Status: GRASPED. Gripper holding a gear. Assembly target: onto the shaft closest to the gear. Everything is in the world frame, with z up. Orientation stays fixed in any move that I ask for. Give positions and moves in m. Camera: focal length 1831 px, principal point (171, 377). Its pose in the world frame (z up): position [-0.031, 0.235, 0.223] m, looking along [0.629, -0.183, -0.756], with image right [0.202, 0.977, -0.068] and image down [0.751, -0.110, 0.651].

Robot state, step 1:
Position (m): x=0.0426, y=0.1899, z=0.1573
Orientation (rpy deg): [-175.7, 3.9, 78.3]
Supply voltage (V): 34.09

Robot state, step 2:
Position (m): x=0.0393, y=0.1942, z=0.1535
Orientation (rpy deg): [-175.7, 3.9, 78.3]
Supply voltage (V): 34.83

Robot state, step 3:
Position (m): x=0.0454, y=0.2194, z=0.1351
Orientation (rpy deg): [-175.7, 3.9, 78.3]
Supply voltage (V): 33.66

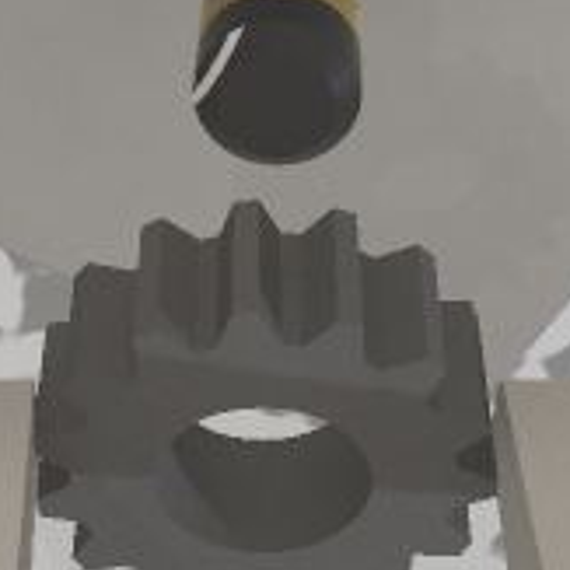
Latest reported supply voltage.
33.66 V
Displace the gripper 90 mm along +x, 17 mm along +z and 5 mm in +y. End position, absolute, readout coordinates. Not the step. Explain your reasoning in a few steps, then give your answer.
Now at x=0.0454, y=0.2194, z=0.1351
Move by x=0.0900, y=0.0050, z=0.0170
x: 0.0454 + 0.0900 = 0.1354
y: 0.2194 + 0.0050 = 0.2244
z: 0.1351 + 0.0170 = 0.1521
So: x=0.1354, y=0.2244, z=0.1521
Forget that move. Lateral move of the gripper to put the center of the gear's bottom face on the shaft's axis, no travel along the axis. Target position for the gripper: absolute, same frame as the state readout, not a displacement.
x=0.0422, y=0.2202, z=0.1351
